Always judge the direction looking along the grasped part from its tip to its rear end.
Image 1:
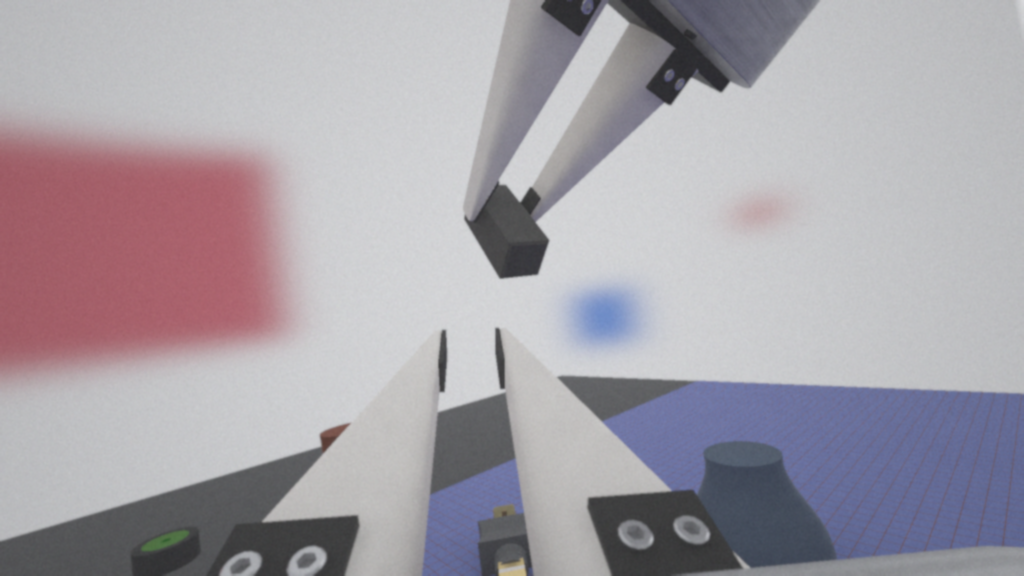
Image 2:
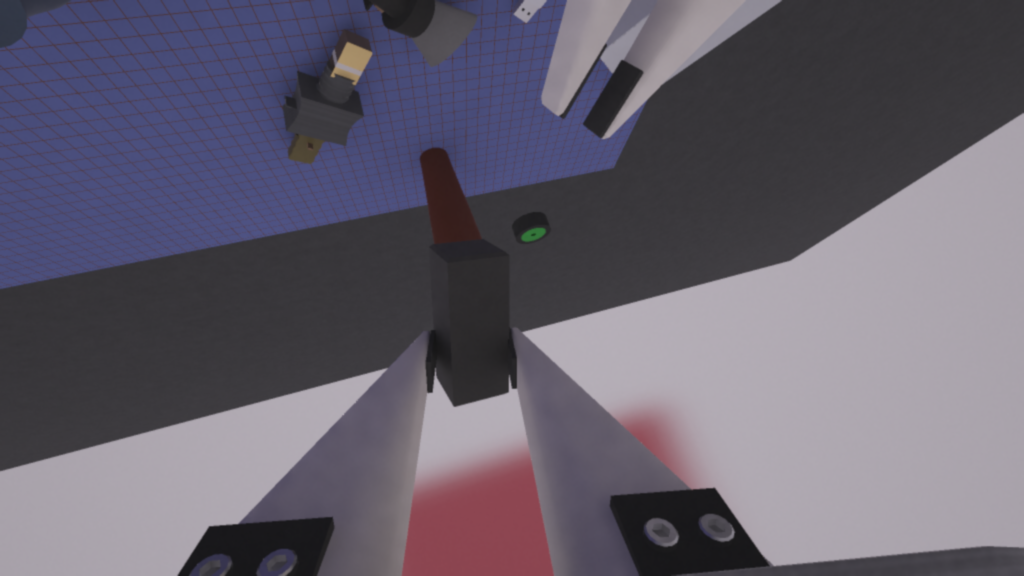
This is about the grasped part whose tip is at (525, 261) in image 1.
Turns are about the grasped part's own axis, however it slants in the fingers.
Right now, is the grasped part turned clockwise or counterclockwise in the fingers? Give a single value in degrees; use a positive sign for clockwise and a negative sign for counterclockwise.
-20

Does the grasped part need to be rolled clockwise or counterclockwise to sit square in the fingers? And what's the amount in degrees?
20° clockwise

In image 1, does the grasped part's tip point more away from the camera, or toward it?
Toward
